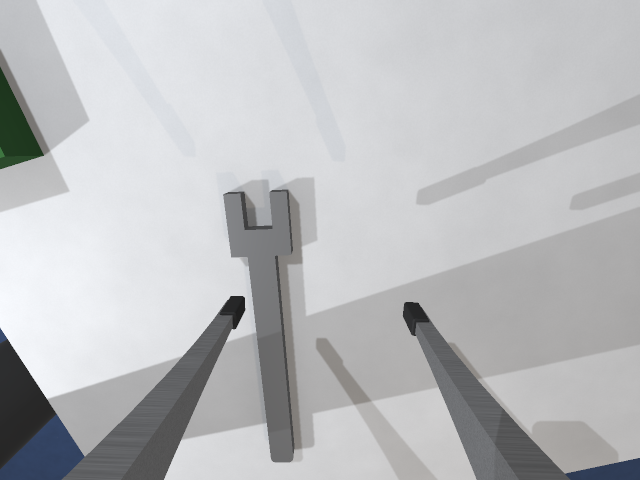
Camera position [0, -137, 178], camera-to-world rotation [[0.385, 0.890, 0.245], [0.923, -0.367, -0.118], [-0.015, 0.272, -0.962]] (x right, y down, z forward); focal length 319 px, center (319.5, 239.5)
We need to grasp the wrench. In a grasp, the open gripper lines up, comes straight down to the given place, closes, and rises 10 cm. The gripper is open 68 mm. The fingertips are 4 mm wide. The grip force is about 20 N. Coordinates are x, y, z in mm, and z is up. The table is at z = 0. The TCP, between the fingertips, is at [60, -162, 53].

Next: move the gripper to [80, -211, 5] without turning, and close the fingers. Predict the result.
It's held firmly, and lifts cleanly.
